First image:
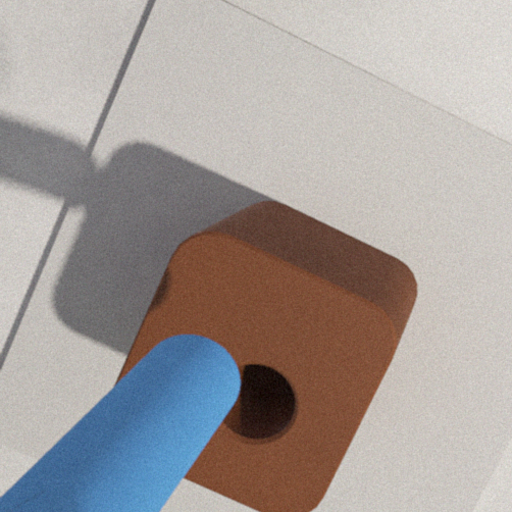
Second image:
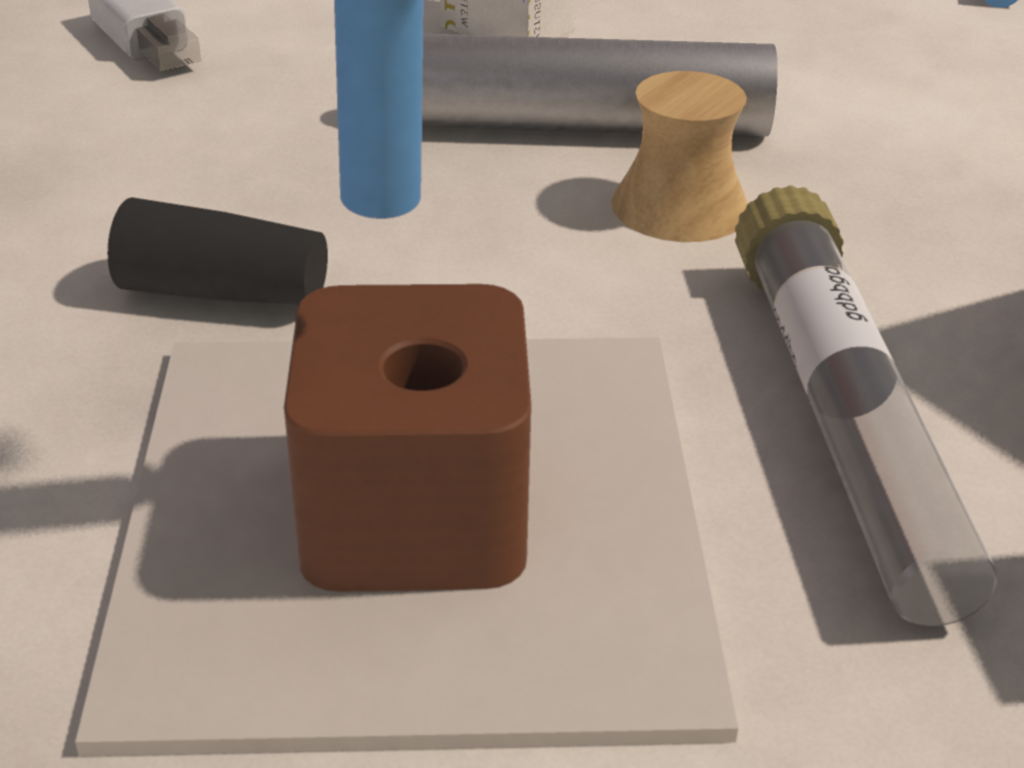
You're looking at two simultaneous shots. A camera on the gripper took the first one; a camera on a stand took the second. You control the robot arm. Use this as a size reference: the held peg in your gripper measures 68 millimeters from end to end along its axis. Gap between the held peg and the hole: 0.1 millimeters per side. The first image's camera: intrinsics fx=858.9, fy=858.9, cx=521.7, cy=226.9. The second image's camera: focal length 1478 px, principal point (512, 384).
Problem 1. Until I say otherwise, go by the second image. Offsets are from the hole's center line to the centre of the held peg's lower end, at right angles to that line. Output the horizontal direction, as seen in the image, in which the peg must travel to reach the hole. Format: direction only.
right
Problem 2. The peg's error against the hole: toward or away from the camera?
Away
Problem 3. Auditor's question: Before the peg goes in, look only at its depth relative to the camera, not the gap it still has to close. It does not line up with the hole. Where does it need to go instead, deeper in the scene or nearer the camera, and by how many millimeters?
Nearer the camera, 11.3 mm
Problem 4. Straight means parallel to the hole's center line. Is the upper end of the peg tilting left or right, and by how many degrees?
Right, 1.8 degrees
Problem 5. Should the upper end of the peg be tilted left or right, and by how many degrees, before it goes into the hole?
Left, 1.8 degrees
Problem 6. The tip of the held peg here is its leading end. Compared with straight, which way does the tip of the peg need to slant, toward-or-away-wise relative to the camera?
Toward the camera
